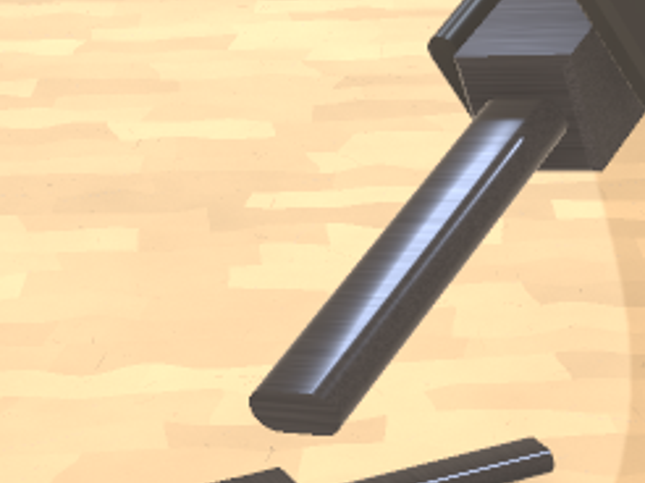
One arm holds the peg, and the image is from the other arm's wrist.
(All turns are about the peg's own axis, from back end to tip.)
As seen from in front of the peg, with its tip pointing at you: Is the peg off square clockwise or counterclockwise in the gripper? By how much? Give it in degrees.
clockwise, 19.3°

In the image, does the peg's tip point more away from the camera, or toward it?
toward

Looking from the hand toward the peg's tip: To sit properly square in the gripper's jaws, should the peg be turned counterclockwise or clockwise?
clockwise

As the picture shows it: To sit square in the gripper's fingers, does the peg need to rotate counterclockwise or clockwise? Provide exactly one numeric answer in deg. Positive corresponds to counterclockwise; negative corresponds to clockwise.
19.3
